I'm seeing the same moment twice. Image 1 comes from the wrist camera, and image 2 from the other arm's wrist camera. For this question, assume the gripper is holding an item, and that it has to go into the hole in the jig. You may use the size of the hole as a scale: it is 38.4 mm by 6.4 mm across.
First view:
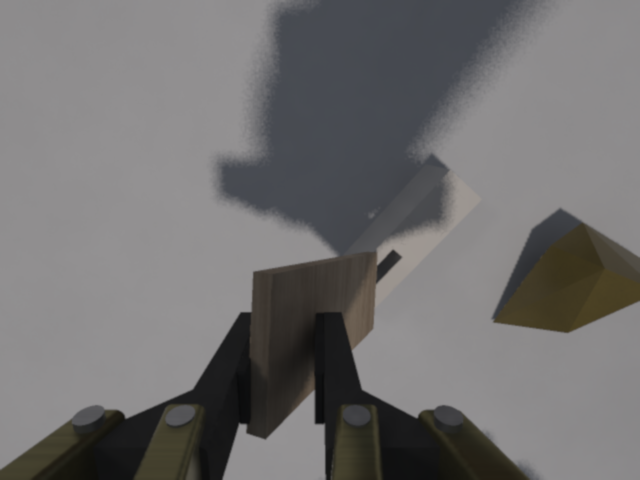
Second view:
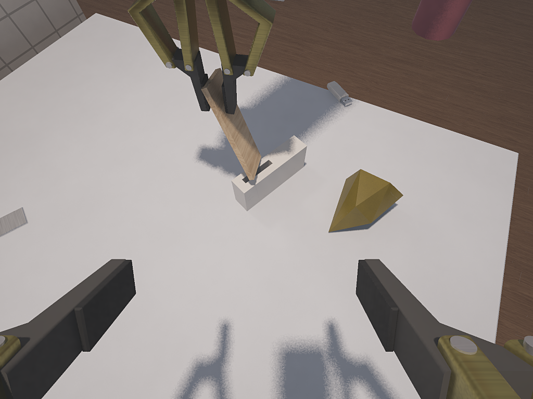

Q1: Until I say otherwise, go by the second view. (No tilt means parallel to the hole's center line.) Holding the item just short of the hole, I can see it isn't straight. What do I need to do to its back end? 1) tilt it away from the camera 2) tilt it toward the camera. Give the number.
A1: 2

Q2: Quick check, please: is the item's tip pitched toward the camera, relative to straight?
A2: Yes

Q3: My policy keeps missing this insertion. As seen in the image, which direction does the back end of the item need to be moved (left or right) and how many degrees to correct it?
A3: Right, 18 degrees

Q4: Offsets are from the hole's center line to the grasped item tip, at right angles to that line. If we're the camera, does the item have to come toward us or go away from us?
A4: away from us

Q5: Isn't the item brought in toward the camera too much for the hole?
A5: Yes

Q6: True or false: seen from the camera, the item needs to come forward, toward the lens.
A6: False

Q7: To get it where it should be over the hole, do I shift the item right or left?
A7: right

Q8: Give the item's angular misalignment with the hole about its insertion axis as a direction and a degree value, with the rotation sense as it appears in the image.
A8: anticlockwise 40 deg
